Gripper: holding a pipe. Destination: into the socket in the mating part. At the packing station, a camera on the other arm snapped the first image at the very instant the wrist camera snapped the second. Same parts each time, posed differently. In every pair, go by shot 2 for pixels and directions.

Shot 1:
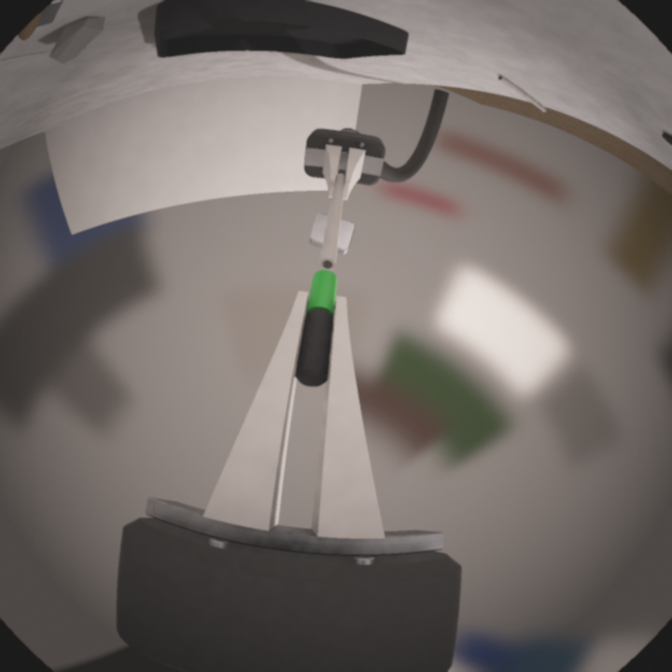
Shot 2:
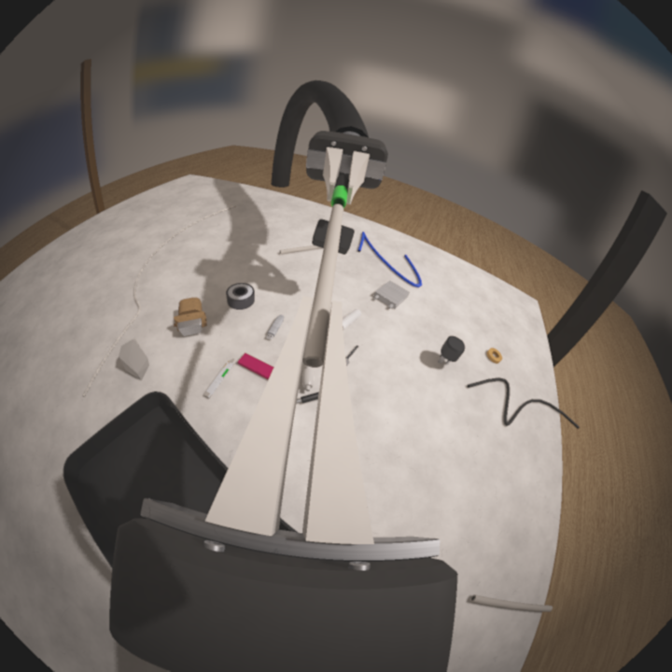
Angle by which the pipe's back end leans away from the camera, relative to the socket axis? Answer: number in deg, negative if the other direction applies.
0
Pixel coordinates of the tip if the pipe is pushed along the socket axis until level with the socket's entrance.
x=338, y=203
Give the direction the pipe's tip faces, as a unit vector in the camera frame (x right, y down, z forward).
[0.08, -0.79, 0.61]
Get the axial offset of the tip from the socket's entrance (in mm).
11 mm

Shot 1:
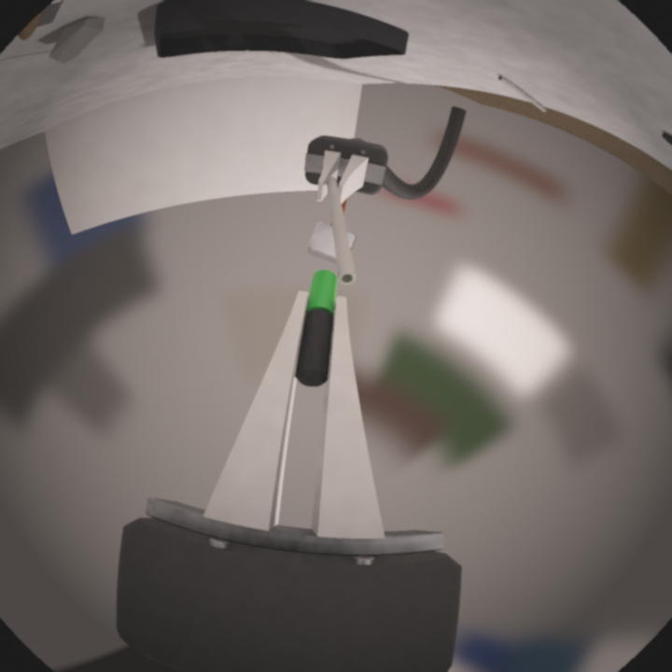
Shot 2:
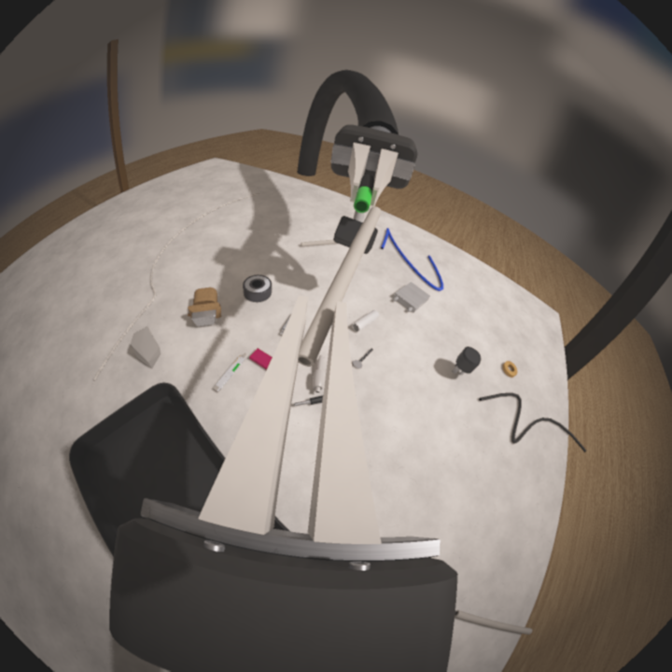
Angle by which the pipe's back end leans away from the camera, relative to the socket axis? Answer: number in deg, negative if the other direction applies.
-1
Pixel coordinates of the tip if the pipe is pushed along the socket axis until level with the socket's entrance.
x=375, y=211
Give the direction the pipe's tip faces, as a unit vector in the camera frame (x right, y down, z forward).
[0.31, -0.76, 0.57]
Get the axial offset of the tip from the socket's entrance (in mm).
1 mm

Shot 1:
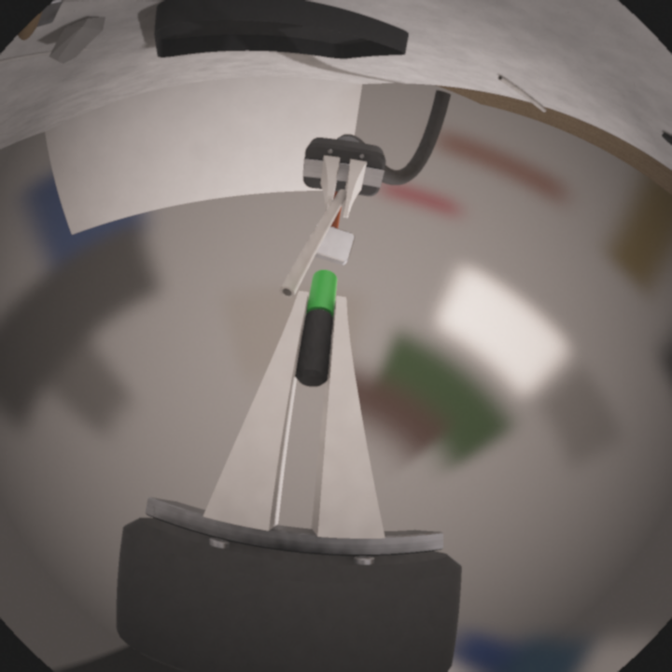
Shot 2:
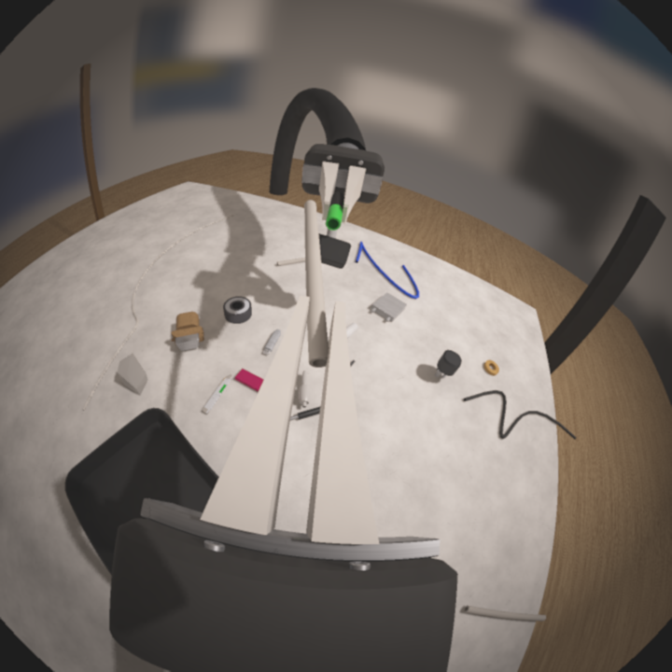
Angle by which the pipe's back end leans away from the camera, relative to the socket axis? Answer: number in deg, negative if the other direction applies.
0
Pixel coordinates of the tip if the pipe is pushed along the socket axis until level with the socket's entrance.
x=310, y=204
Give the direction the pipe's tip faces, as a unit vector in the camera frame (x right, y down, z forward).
[-0.09, -0.81, 0.58]
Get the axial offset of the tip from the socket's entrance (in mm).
1 mm

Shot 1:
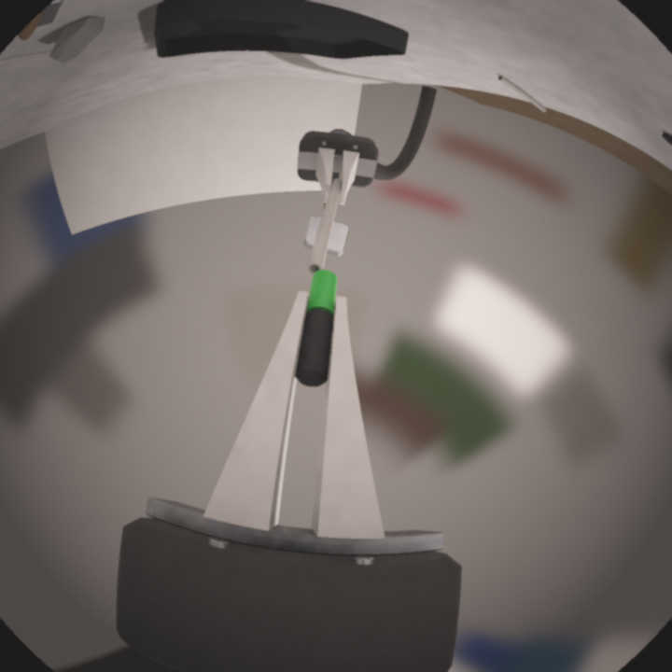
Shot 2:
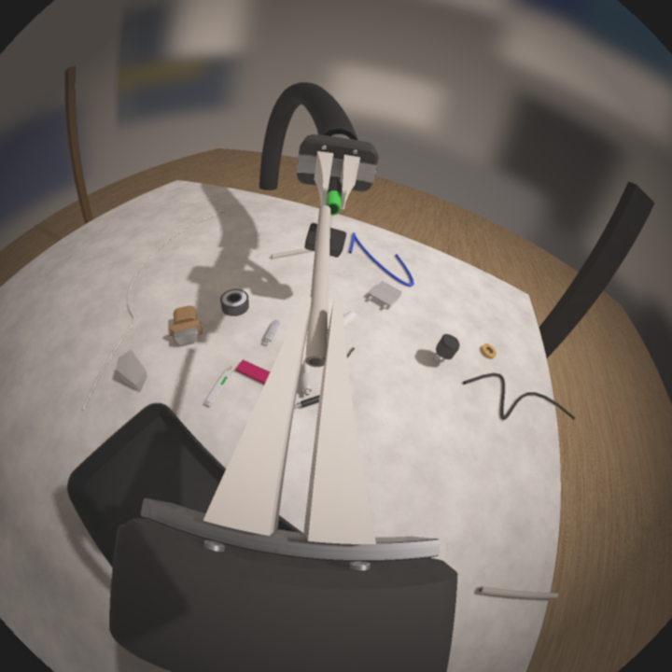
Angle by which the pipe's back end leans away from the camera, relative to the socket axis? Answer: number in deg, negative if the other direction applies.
-1
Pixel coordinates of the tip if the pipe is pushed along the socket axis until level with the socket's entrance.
x=325, y=205
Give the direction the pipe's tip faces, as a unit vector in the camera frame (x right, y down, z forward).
[0.00, -0.79, 0.62]
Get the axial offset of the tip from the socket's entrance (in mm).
9 mm

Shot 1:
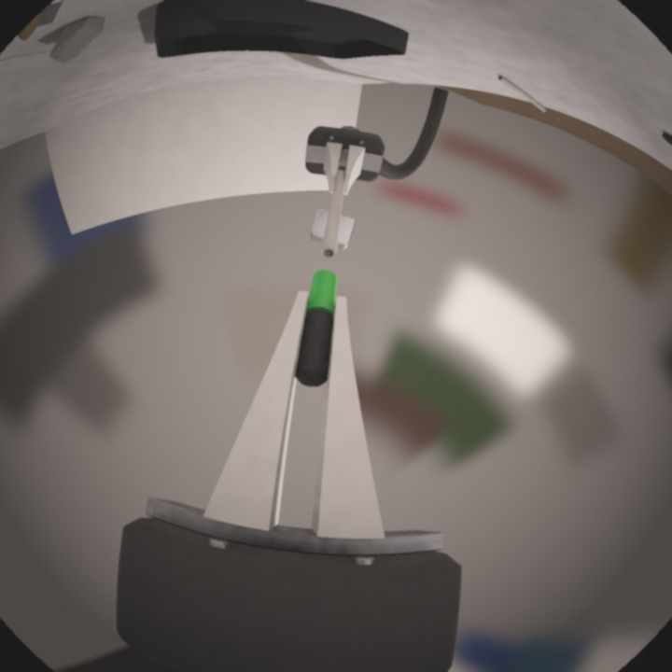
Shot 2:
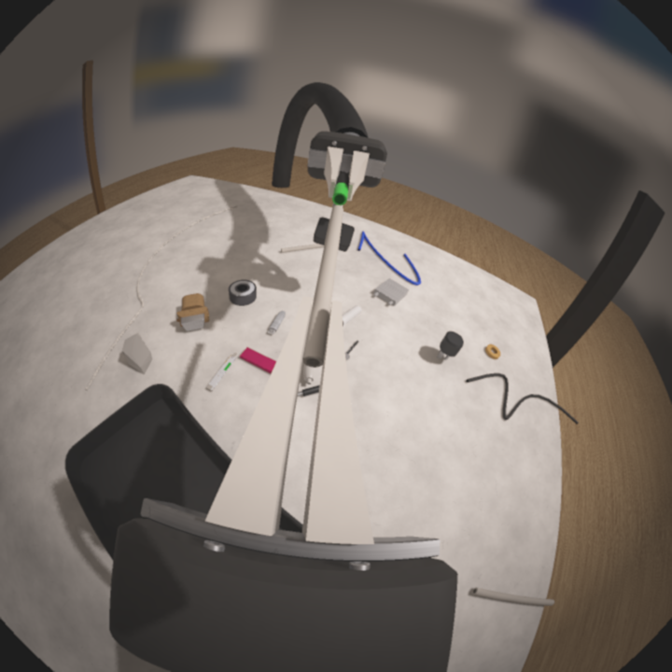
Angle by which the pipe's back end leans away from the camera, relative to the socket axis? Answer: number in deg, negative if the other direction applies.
0
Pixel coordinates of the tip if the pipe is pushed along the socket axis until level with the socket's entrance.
x=339, y=199
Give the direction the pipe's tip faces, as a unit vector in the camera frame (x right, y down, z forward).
[0.08, -0.79, 0.61]
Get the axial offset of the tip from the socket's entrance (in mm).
22 mm
